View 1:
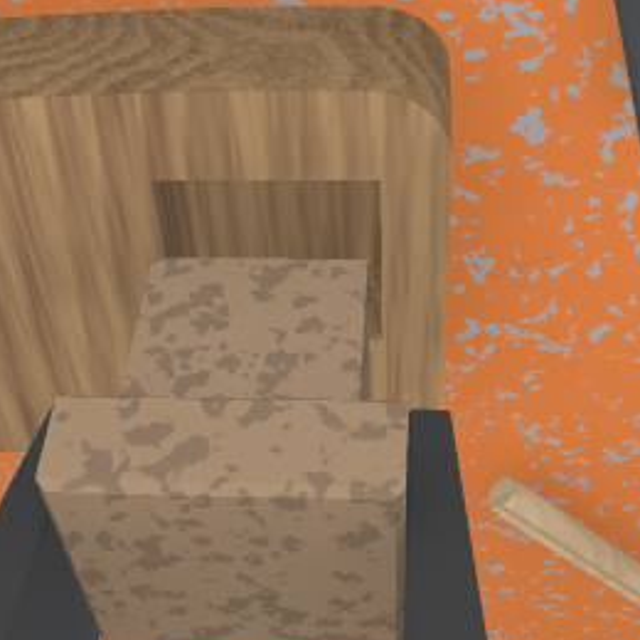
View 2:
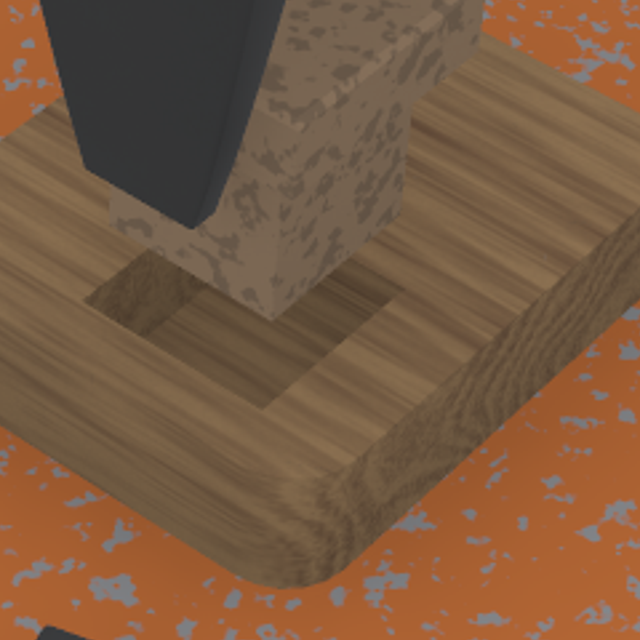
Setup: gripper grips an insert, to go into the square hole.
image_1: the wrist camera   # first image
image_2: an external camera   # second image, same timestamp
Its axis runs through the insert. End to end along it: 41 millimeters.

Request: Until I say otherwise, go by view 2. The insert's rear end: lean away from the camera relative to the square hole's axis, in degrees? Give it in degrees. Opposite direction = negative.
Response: -0.1
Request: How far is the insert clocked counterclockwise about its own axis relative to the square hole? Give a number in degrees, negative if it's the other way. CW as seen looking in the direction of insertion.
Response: 0.0
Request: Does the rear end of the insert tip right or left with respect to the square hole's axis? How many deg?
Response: right, 0.1 degrees
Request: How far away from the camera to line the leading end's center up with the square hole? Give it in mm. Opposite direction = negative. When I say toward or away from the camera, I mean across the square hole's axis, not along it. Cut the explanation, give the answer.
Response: 1.7
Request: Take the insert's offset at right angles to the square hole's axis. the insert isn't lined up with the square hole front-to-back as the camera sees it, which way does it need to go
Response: back, away from the camera
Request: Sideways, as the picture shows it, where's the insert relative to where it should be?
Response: Too far right
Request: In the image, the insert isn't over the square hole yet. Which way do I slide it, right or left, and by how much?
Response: Left, 0.9 mm
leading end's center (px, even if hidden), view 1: (268, 327)
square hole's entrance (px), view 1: (272, 264)
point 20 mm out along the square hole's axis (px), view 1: (258, 366)
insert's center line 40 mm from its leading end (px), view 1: (236, 579)
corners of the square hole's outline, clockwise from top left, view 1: (151, 181), (380, 180), (382, 339), (181, 337)
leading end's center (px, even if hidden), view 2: (254, 226)
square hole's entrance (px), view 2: (243, 294)
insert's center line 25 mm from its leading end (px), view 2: (265, 83)
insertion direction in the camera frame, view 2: [-0.02, 0.73, 0.68]
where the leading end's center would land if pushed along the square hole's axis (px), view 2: (249, 303)
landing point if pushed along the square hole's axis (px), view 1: (278, 255)
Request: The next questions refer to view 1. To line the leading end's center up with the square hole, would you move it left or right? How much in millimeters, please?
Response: left, 0.6 mm
